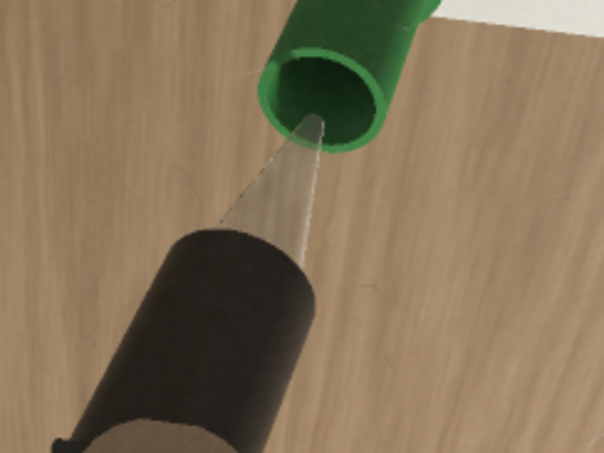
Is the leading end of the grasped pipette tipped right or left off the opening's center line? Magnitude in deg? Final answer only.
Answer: 1.2° right

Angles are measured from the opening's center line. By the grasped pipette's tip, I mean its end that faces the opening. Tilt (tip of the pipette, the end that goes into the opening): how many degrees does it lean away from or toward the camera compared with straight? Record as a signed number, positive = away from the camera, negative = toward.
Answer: 1.7°
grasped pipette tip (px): (314, 122)
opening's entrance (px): (320, 101)
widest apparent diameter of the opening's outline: 112 px
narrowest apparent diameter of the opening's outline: 84 px
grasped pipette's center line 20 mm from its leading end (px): (265, 230)
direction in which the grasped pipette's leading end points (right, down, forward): [0.37, -0.57, 0.73]

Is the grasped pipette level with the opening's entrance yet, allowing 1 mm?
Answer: no
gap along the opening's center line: 3.9 mm
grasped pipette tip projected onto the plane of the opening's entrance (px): (322, 102)
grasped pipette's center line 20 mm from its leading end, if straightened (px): (267, 235)
